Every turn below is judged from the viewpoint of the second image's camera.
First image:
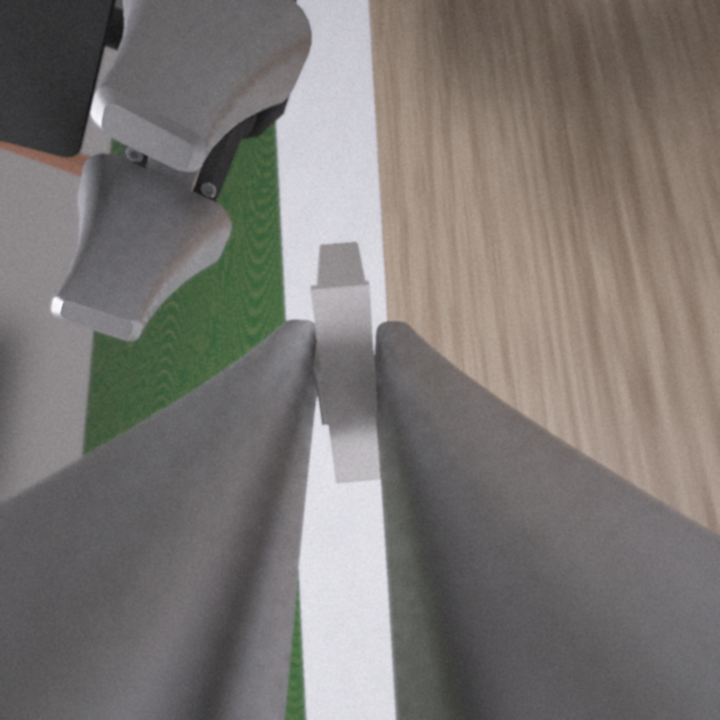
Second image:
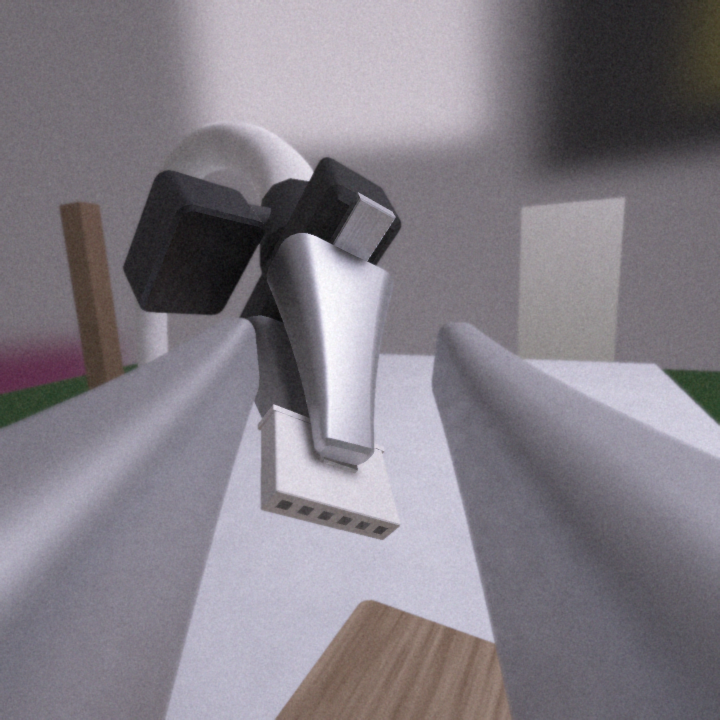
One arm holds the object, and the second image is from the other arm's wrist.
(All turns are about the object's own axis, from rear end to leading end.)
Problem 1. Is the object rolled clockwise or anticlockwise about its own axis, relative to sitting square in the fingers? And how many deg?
Clockwise, 6°
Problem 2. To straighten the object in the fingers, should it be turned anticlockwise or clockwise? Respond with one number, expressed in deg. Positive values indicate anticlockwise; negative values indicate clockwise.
6
